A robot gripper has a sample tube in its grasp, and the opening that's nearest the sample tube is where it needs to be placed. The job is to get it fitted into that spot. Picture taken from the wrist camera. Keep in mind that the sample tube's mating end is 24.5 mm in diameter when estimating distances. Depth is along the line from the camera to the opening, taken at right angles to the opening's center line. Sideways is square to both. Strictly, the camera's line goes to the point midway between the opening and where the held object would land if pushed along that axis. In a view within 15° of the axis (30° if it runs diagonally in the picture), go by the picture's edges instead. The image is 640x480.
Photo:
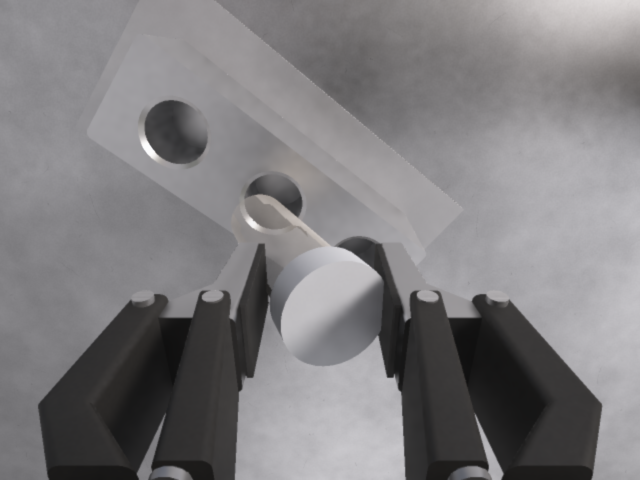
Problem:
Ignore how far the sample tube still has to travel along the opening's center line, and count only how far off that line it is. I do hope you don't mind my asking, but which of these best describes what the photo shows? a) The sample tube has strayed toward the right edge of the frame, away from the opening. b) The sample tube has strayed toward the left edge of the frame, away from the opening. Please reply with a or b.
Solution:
b
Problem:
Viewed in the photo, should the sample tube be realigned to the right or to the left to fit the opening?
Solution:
Right
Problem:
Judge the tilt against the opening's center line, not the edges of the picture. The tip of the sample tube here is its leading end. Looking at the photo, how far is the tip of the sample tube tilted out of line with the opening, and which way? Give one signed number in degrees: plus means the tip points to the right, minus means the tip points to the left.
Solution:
-18°
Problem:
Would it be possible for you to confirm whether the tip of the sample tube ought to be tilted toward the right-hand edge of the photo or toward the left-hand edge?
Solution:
It ought to be tilted toward the right-hand edge.
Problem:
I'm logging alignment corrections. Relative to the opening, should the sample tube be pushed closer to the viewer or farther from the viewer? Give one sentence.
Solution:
It should be pushed closer to the viewer.
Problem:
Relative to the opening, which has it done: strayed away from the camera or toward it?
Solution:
away
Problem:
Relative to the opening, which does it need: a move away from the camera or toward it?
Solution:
toward
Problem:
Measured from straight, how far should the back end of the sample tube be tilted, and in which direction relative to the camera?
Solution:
12°, away from the camera
